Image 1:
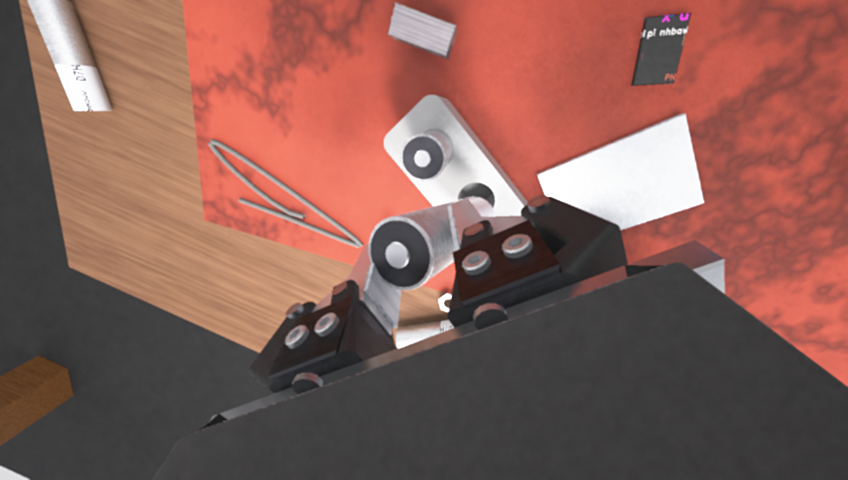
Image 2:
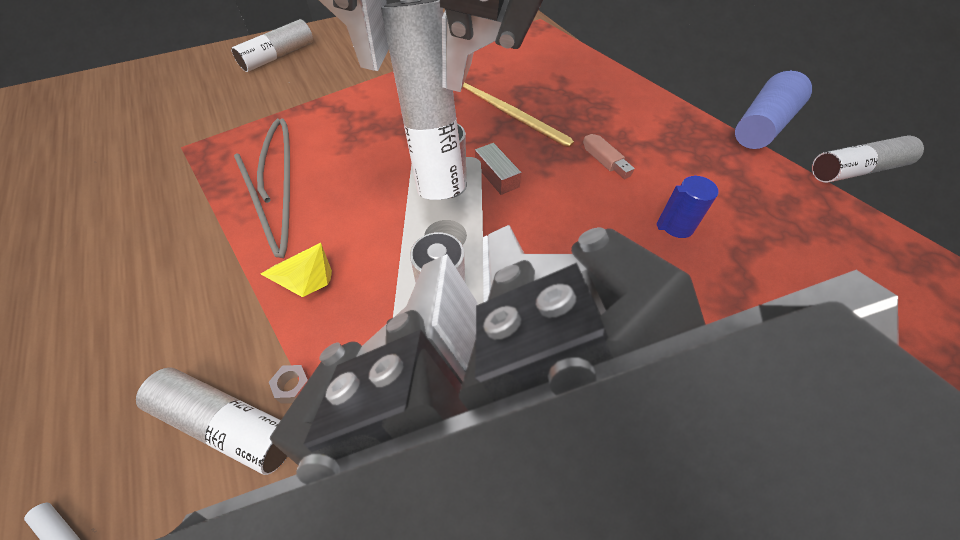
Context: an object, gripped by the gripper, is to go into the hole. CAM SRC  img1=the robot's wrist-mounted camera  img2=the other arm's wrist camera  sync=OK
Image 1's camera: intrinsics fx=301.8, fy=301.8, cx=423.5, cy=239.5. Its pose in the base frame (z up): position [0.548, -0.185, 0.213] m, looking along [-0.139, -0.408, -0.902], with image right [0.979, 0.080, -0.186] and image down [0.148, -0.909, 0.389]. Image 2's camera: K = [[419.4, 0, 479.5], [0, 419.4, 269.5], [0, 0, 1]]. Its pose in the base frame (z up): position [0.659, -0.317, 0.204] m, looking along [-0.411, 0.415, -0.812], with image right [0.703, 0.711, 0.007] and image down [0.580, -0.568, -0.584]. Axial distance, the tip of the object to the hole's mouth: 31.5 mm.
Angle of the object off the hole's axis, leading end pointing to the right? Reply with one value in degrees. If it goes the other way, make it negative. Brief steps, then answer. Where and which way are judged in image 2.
Leading end at (441, 189)
50 mm back along its center line: (421, 66)
If it were straight, that would be at (431, 81)
The difference has a component of 8.7 px to the left
At about 2.81 px/mm, that's 8.7 / 2.81 = 3.1 mm
Its tail end leans asin(3.1 / 50) = 4° that way, so its leading end points to the right
So: +4
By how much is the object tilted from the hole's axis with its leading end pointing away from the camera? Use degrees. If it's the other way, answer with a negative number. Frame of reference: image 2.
-18
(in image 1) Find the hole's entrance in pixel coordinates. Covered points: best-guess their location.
(476, 200)
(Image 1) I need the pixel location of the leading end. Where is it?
(473, 218)
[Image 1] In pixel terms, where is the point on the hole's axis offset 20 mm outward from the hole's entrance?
(474, 211)
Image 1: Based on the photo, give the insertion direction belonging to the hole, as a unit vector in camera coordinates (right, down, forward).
[0.19, -0.39, 0.90]
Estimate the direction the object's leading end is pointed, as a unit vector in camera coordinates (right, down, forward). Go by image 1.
[0.44, -0.20, 0.88]
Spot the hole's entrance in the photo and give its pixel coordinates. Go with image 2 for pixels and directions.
(445, 235)
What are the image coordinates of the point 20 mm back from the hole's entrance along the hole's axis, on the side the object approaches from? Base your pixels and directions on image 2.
(442, 207)
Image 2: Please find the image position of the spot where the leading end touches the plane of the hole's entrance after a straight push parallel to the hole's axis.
(445, 235)
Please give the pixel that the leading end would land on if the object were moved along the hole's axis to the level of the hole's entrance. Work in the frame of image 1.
(476, 200)
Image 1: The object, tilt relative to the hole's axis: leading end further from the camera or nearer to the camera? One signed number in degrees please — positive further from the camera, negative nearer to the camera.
+9
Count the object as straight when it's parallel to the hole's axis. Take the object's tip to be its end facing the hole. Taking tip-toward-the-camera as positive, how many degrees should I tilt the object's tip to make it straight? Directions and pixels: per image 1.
9 degrees
